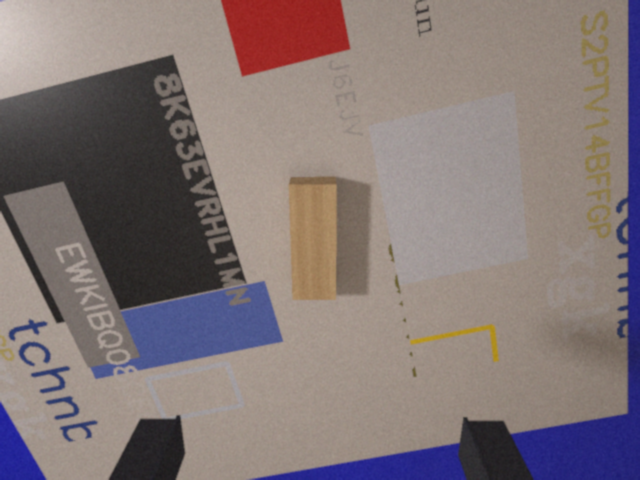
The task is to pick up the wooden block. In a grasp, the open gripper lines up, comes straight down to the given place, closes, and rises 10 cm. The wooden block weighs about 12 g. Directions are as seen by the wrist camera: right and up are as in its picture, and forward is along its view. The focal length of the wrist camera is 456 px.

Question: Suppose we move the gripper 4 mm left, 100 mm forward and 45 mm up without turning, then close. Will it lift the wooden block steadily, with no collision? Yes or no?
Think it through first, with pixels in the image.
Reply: Open fingertips: (239, 246) and (386, 246)
Their height above the table: 21 mm
Way in: clear.
Between the pads: nothing. They close 5 mm short of it.
Answer: No
